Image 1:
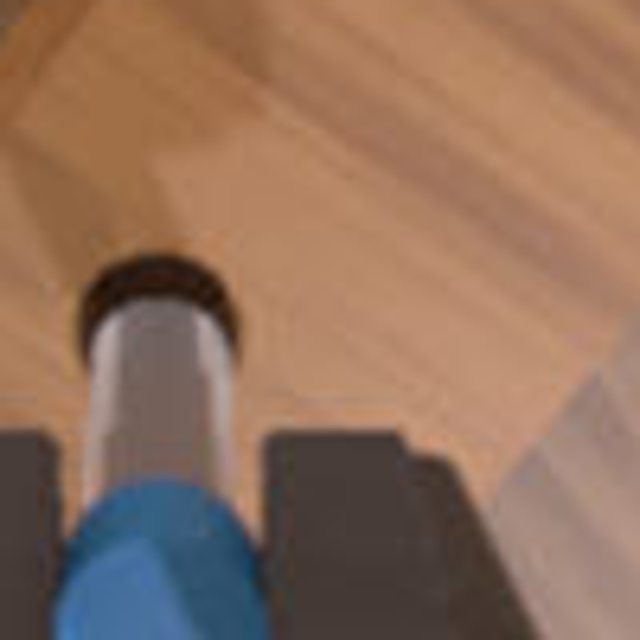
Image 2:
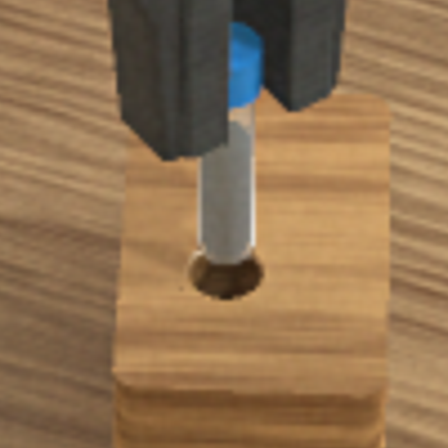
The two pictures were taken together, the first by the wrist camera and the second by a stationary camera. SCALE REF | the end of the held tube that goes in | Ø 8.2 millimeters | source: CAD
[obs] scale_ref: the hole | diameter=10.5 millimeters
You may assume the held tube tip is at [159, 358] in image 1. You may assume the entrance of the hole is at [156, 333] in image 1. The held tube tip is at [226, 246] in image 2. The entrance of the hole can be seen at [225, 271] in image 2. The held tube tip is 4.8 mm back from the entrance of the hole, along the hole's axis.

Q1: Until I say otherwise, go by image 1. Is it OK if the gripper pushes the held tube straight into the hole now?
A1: Yes. It's lined up and straight, so push it straight in.
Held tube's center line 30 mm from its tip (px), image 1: [160, 554]
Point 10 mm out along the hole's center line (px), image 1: [156, 387]
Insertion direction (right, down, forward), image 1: [0.00, -0.27, 0.96]
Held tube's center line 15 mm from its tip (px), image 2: [226, 172]
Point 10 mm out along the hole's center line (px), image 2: [225, 222]
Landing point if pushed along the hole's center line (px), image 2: [226, 270]
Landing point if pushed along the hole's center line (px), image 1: [159, 332]
